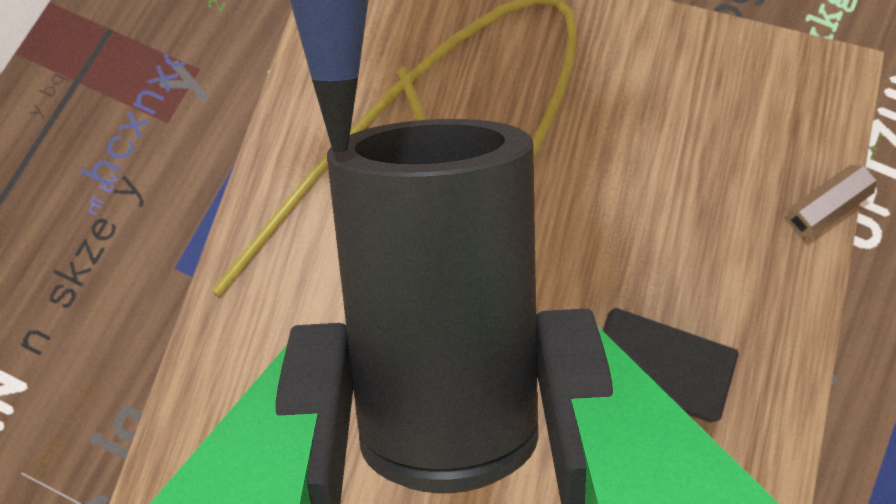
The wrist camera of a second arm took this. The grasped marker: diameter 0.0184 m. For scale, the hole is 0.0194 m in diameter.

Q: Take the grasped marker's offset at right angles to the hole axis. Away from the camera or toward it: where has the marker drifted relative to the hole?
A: Toward it
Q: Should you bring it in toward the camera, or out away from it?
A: Out away from it
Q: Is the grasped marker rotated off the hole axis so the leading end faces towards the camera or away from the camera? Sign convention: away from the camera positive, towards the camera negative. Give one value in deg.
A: -0.4
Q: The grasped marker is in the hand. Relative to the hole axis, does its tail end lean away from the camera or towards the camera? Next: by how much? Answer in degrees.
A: 0.4° away
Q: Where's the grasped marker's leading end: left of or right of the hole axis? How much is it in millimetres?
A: 11.3 mm left
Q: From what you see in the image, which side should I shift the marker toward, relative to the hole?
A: The right
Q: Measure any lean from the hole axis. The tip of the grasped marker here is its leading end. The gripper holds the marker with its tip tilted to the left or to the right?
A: The tip is tilted to the left.
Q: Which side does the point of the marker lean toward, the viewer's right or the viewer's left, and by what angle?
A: The viewer's left, 2.0°
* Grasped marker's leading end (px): (340, 150)
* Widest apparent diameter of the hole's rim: 150 px
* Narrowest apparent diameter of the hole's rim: 39 px
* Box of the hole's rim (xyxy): [354, 124, 504, 164]
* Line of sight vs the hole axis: 75.2°
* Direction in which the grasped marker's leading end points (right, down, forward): [0.02, 0.93, 0.37]
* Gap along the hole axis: 1.5 mm
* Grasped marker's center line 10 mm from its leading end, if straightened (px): (331, 67)
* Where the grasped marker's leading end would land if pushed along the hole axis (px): (341, 162)
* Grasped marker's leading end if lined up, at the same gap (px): (429, 131)
